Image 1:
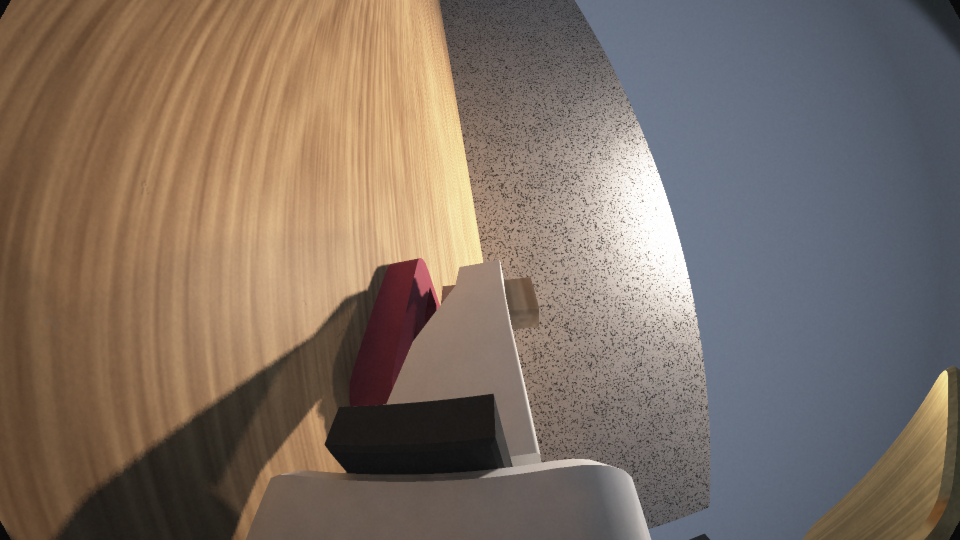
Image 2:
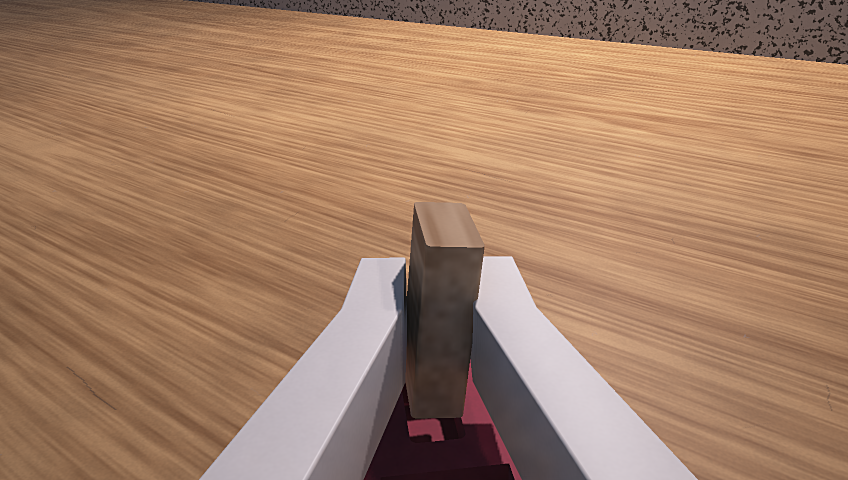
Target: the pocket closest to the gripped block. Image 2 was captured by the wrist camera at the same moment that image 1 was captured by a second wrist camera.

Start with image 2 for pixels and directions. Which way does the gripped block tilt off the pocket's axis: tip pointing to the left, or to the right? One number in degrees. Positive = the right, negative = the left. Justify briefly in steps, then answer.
Tip at (430, 385)
30 mm back along its center line: (443, 258)
If it were straight, that would be at (429, 259)
The difference has a component of 14.2 px to the right
At about 5.17 px/mm, that's 14.2 / 5.17 = 2.7 mm
Its rear end leans asin(2.7 / 30) = 5° that way, so its tip points to the left
Answer: -5
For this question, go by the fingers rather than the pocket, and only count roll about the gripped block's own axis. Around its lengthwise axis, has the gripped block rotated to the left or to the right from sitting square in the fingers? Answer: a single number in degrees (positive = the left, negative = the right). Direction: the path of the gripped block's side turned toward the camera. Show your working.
Across its tip, its midline runs from (406, 385) to (455, 385)
Square in the fingers, that would run from (405, 383) to (455, 386)
So it's rolled about 7° to the right
Answer: -7
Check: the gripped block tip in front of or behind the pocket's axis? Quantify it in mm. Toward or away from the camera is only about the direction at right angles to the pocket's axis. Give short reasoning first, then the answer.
Image 2: tip at (430, 385), pocket at (431, 405)
Image 1: tip at (443, 310), pocket at (431, 312)
Let g be the gap along the axis, d the offset away from image 2's camera, and s the offset to the right in image 2
s ≈ 0.0 mm
In image 2 it looks 4.1 mm out along the axis: 0.77 g + 0.64 d = 4.1
In image 1 it looks 5.1 mm out along the axis: 0.97 g + 0.21 d + 0.13 s = 5.1
Solving: g = 5.2 mm, d = 0.1 mm
Answer: Behind, 0.1 mm
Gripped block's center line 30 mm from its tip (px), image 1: (516, 303)
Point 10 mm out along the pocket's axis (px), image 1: (454, 308)
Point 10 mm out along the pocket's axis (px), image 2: (430, 367)
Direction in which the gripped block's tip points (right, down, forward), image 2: [-0.08, 0.91, 0.41]
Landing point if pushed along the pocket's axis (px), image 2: (431, 405)
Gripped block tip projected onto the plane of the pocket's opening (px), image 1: (431, 312)
